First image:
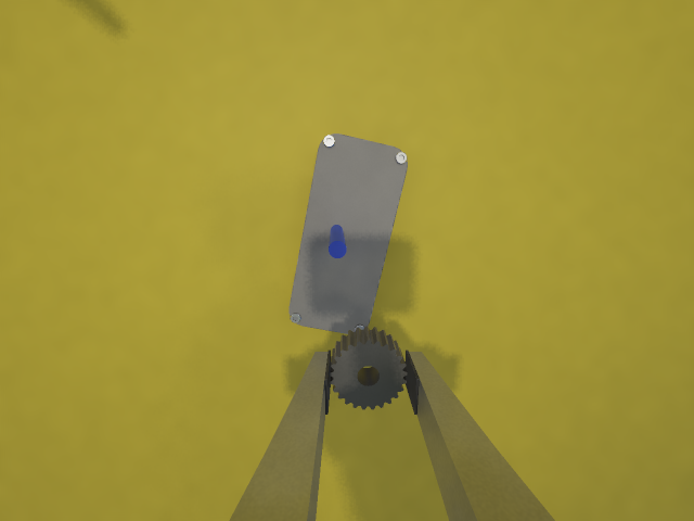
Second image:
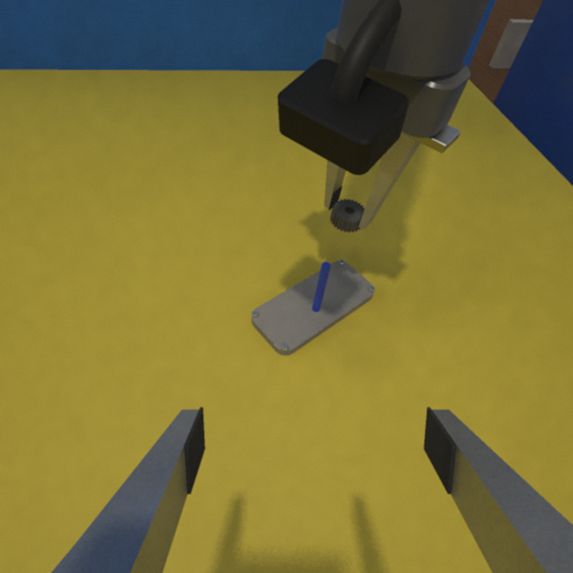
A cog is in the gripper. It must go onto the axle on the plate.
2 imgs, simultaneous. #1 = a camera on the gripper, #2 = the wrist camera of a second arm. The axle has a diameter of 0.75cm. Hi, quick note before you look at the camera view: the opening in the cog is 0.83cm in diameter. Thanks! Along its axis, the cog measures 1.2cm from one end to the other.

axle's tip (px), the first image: (337, 249)
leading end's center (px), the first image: (366, 358)
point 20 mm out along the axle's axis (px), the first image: (338, 260)
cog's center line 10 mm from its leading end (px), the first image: (368, 373)
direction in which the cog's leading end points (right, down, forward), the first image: [0.00, -0.22, 0.98]
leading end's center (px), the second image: (346, 220)
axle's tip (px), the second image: (326, 265)
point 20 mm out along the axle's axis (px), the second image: (330, 247)
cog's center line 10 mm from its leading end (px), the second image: (349, 211)
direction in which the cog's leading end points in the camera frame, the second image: [-0.11, 0.61, 0.79]
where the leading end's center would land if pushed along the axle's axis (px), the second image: (343, 232)
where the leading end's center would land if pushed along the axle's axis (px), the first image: (363, 342)
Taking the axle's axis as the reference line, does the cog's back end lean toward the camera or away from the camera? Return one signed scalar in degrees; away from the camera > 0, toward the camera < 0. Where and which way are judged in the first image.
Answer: -1
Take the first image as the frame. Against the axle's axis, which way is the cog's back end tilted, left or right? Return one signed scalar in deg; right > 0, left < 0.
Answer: -2
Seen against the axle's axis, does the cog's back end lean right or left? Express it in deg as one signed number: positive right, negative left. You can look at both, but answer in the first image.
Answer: -2
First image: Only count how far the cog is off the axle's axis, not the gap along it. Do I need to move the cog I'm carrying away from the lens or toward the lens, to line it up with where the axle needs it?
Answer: I need to move it toward the lens.
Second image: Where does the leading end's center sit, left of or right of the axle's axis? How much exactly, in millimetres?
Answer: 7.3 mm right
